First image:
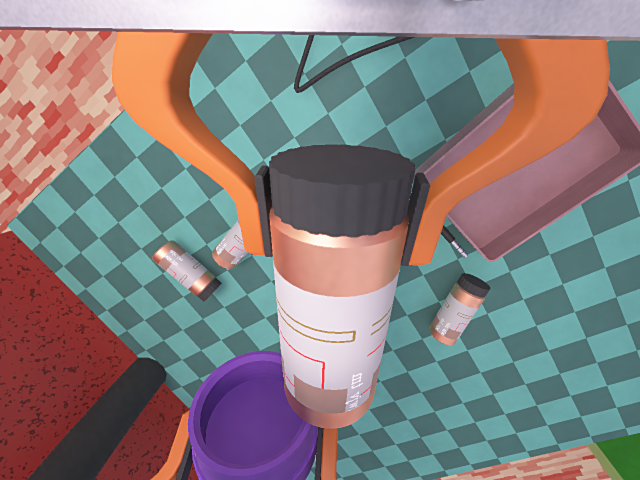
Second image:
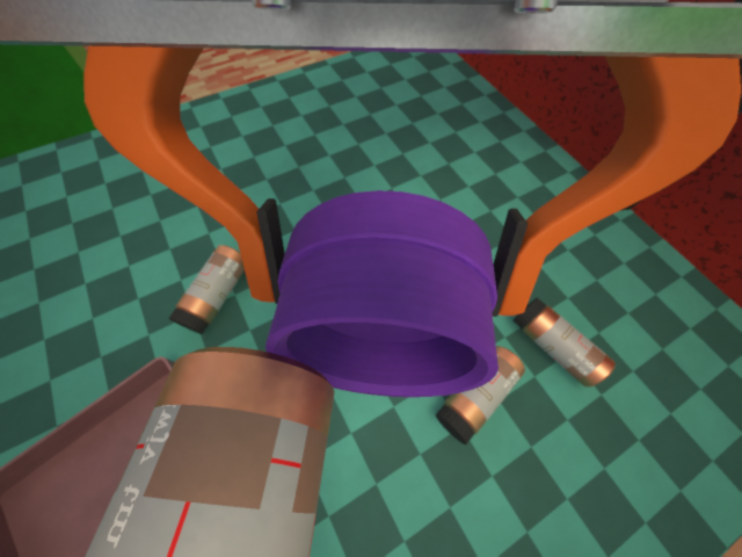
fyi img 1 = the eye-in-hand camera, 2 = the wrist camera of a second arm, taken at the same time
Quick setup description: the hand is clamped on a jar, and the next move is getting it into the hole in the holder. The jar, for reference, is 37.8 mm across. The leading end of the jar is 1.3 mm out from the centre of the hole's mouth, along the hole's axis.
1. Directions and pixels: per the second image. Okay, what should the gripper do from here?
Swing the jar's tail end 2° to the far side, pivoting on its leading end. Move the jar 27 mm right and 16 mm to the near side. Then push it straight in.
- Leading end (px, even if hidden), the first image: (329,382)
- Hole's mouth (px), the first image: (254,401)
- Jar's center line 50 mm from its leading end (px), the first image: (334,292)
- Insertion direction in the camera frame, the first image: [-0.02, 0.88, 0.48]
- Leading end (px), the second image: (260,375)
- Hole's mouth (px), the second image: (378,368)
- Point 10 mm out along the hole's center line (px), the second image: (374,416)
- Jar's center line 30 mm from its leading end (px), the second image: (216,525)
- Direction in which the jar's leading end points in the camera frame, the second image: [0.09, -0.81, 0.58]
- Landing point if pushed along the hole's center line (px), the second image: (261,370)
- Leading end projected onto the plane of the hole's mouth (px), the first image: (329,384)
